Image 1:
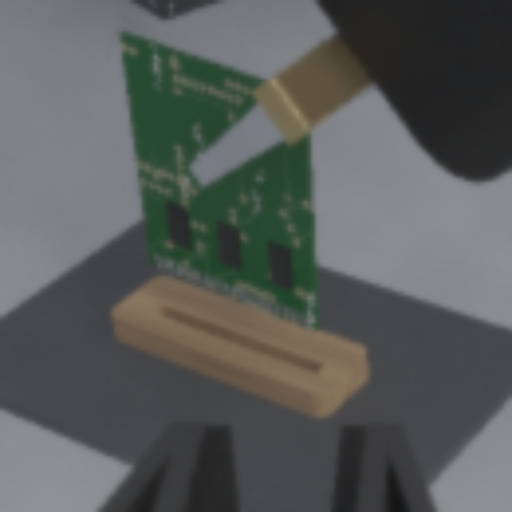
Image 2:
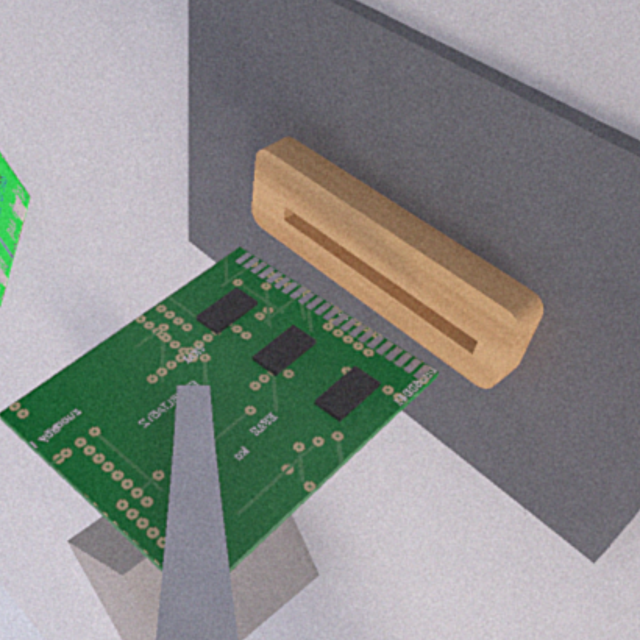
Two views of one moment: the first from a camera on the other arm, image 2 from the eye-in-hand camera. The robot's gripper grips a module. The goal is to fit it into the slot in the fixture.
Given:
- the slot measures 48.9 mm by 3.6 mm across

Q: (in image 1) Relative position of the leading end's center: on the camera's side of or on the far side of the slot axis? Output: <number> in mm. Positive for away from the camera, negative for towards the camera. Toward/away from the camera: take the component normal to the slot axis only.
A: -1
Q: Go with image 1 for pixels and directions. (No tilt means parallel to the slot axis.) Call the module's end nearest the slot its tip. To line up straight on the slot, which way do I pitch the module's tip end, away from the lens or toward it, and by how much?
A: Toward the lens, 3°
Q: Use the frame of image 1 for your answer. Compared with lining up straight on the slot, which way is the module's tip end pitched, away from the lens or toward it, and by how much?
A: Away from the lens, 3°
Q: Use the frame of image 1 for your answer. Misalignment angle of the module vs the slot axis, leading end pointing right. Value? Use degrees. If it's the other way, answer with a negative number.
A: -3
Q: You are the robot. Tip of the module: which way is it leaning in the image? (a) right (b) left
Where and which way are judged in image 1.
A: b
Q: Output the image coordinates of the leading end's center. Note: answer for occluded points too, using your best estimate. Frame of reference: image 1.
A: (232, 296)
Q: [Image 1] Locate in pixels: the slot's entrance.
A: (236, 337)
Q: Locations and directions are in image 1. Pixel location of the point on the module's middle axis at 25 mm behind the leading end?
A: (224, 205)
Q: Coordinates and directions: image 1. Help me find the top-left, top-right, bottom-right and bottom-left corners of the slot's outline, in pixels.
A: (151, 312), (161, 304), (325, 365), (315, 373)
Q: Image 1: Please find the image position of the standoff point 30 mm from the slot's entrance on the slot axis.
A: (218, 229)
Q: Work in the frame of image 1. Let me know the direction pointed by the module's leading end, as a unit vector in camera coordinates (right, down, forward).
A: [-0.04, 0.77, 0.64]
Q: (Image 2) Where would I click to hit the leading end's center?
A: (332, 307)
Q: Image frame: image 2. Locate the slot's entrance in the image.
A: (372, 275)
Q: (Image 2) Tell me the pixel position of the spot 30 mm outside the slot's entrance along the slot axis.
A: (259, 350)
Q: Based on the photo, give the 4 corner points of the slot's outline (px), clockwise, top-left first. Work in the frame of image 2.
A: (285, 206), (478, 341), (472, 354), (283, 219)
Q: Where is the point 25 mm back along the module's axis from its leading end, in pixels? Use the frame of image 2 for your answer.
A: (241, 379)
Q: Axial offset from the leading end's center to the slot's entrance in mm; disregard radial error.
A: 12 mm
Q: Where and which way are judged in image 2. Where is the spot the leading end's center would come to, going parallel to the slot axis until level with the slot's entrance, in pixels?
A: (376, 277)
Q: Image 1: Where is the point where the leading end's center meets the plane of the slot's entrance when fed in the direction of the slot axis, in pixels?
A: (239, 338)
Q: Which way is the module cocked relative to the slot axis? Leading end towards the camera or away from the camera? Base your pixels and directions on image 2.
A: away
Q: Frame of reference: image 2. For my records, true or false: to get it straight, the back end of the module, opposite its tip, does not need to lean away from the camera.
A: False
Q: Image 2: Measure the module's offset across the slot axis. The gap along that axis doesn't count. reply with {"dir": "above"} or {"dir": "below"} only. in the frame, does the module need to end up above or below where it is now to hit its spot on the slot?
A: {"dir": "above"}
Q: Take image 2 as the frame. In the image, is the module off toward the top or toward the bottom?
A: Bottom
